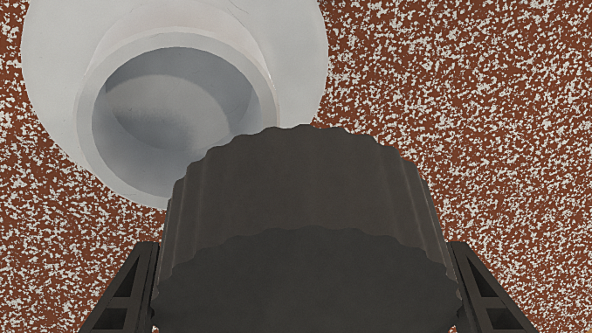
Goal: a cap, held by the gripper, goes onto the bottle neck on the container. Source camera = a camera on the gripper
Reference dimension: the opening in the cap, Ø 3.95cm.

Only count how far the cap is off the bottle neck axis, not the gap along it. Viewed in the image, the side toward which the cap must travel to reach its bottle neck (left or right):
Left
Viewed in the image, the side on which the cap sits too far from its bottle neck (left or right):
Right
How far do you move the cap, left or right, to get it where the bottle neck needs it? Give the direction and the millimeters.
18.4 mm left
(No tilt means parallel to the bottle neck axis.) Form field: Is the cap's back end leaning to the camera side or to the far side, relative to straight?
The back end leans 14° to the far side.
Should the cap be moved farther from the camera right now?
No
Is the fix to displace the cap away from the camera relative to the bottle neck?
No
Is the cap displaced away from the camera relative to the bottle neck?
Yes
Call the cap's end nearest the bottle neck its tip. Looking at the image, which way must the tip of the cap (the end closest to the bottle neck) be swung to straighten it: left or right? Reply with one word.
left
